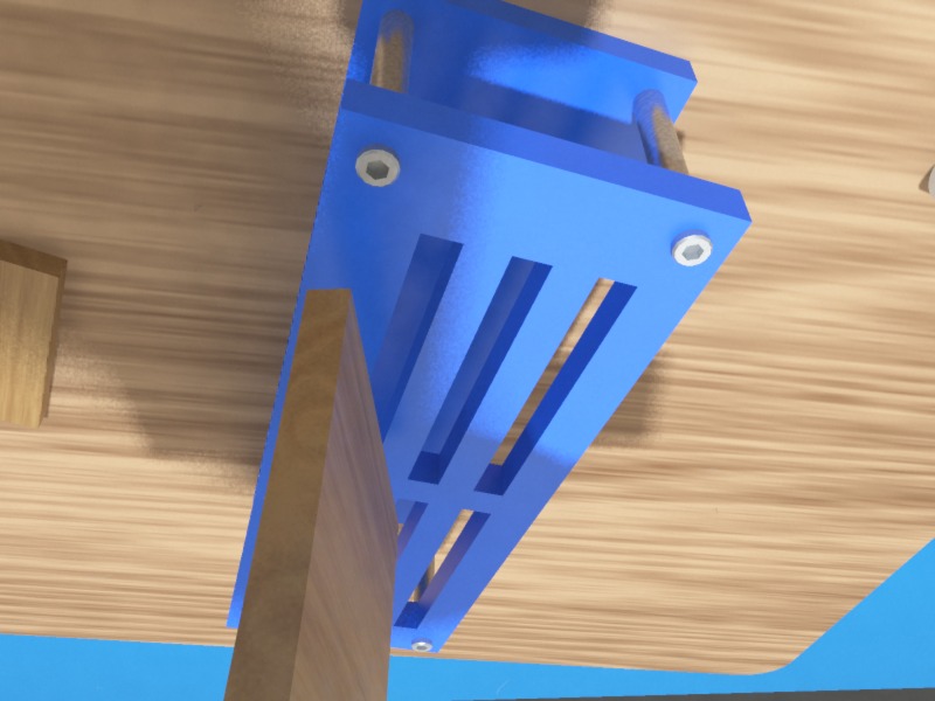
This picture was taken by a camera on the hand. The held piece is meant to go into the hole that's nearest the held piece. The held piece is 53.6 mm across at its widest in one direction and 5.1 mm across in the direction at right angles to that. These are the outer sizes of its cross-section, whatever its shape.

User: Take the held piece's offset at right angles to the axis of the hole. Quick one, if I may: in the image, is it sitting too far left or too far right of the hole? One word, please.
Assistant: left

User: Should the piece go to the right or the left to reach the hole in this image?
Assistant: The right

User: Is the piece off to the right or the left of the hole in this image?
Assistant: The left

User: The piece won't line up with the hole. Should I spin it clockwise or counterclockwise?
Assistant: Spin it 20° clockwise.

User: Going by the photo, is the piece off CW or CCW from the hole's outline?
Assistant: It's off 20° CCW.

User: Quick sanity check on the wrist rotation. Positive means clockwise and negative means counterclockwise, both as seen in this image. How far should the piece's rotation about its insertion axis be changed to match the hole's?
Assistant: 20°

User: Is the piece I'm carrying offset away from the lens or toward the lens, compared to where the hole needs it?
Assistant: It's offset away from the lens.

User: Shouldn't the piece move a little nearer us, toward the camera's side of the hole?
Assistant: Yes
